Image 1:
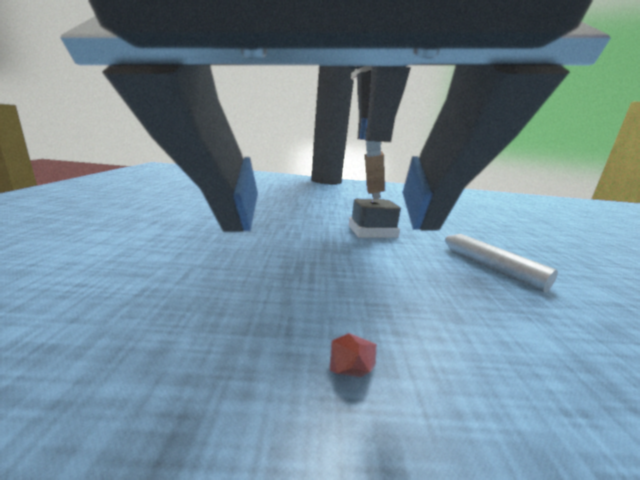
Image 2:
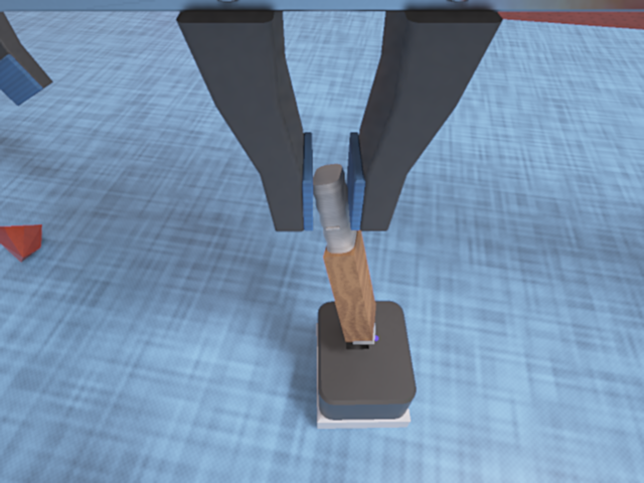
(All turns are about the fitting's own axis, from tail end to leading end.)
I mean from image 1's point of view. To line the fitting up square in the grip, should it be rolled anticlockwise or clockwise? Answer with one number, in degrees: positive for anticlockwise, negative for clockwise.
11
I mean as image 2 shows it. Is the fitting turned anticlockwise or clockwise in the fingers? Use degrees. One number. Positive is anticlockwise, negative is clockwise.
-11
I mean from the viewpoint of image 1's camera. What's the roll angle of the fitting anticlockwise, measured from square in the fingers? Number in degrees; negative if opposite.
-11
